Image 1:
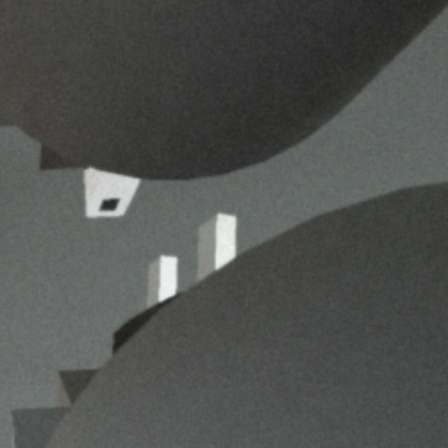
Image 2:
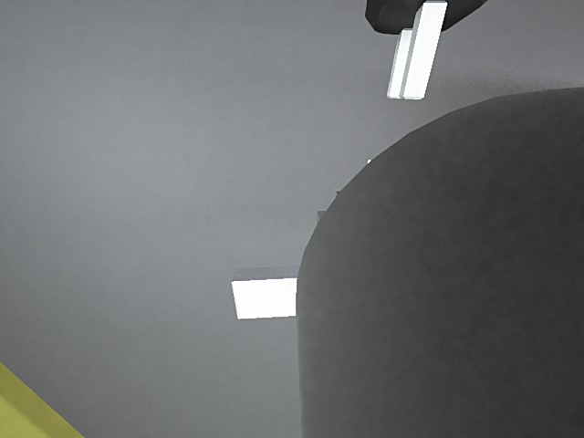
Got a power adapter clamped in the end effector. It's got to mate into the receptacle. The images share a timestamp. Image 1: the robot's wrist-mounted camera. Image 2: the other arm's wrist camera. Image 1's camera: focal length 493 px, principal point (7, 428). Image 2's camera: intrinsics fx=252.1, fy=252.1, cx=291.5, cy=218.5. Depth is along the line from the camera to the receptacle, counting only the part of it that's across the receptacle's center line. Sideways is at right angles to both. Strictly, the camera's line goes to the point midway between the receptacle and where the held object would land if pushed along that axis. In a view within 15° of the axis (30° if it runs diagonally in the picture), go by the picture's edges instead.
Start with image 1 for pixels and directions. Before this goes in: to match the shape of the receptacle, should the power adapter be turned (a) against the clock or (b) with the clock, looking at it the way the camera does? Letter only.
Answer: a

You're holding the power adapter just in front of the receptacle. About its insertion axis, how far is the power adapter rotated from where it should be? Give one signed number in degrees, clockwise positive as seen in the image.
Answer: +11.2°

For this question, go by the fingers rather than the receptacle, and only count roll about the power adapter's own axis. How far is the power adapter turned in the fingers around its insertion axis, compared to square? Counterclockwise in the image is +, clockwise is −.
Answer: -11.2°

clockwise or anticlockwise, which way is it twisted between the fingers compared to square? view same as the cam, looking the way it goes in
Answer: clockwise

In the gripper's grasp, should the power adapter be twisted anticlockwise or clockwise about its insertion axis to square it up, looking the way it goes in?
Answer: Anticlockwise

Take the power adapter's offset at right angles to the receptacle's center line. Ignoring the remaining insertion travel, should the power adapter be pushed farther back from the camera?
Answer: Yes.

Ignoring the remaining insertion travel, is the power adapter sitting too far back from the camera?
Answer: No.

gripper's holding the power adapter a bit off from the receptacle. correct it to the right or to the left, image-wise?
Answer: to the left

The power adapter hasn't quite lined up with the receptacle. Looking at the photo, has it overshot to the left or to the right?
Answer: It has overshot to the right.

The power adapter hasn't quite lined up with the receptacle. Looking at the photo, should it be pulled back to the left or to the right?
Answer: It should be pulled back to the left.

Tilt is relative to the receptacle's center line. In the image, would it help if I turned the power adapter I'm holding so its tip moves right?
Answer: No

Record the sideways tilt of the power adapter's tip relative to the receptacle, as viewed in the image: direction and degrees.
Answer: Right, 5.2°
